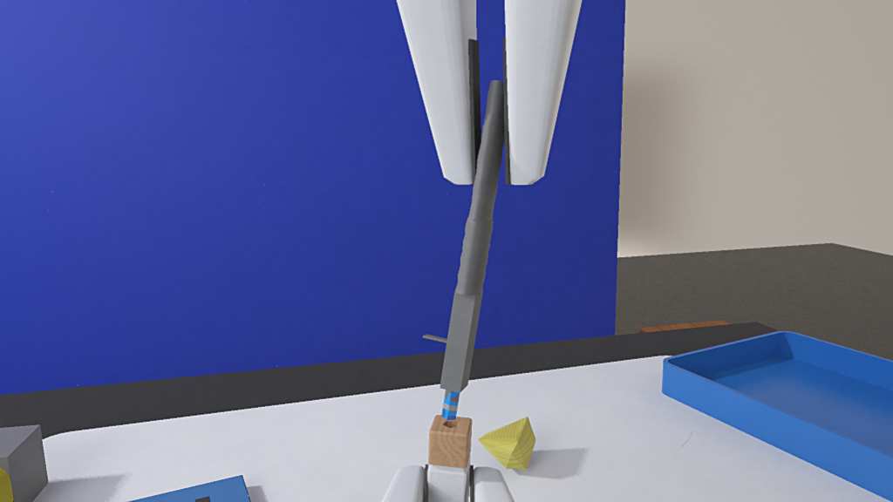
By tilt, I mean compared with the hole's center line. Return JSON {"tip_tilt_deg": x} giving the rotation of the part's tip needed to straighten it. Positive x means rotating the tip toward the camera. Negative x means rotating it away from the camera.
{"tip_tilt_deg": -5}
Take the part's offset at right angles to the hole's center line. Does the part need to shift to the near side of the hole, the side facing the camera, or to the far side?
far
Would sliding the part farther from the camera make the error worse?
No
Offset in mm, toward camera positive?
4 mm
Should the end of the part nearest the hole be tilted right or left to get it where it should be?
right
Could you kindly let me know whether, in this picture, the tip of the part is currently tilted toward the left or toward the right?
The tip is tilted toward the left.
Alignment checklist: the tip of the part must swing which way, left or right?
right
